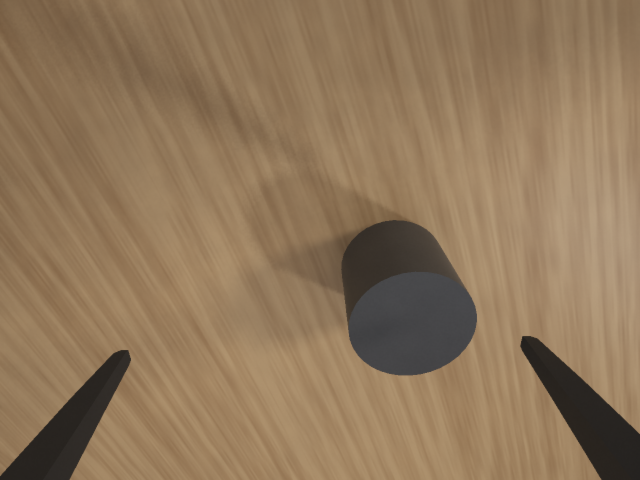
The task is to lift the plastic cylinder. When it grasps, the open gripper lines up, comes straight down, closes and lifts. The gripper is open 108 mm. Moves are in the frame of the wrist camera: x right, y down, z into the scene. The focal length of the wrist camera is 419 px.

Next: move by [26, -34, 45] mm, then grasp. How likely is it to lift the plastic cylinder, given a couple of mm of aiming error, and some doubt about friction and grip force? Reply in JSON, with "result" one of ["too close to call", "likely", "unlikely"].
{"result": "unlikely"}

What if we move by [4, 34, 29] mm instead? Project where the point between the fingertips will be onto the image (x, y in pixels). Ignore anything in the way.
[335, 423]

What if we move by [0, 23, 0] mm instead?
[325, 432]
